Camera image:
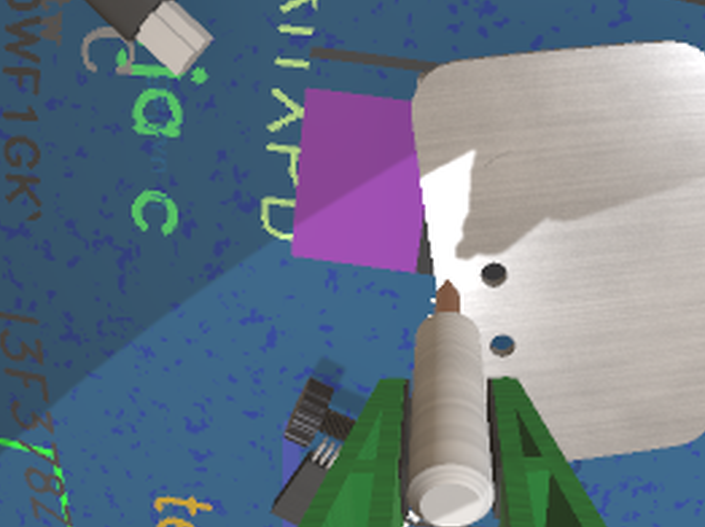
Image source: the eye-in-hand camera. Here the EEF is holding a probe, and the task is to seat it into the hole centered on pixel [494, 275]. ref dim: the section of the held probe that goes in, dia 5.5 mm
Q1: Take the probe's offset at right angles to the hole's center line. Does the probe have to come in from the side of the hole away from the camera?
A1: No
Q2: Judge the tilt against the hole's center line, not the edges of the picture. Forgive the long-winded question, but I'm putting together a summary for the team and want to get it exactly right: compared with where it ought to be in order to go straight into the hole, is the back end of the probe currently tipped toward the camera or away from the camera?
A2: Away
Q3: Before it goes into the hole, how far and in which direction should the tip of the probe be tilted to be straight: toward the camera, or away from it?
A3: 2.9° away from the camera
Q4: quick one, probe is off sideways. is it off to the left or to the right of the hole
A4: to the left
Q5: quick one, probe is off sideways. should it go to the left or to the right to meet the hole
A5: to the right
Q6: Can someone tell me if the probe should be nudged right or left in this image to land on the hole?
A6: It should be nudged right.
